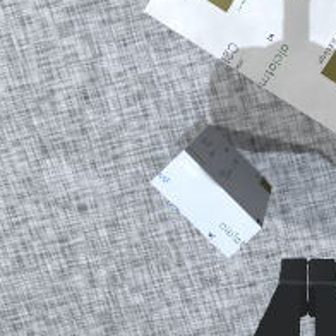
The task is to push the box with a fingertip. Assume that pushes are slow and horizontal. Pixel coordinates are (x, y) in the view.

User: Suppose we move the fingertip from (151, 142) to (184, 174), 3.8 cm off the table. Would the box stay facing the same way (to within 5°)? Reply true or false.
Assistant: false
